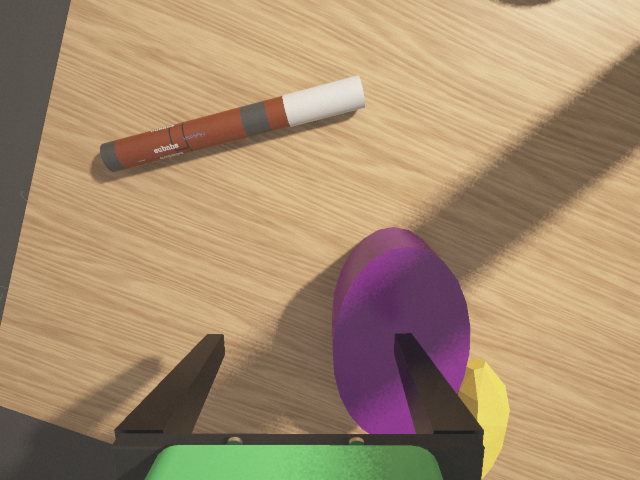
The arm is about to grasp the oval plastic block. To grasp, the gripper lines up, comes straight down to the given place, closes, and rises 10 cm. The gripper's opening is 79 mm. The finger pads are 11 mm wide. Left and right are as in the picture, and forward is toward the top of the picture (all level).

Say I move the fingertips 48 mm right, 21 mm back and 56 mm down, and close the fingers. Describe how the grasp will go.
It's held firmly, and lifts cleanly.
